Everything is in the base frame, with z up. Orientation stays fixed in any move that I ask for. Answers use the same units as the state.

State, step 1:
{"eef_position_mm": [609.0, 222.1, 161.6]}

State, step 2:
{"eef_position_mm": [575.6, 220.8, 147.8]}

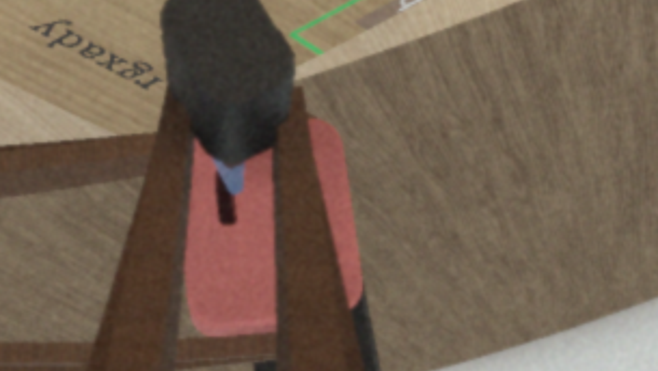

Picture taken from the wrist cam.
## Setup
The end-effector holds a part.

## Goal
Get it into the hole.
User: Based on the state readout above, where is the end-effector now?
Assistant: [575.6, 220.8, 147.8]
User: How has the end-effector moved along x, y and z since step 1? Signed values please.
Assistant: [-33.4, -1.3, -13.8]
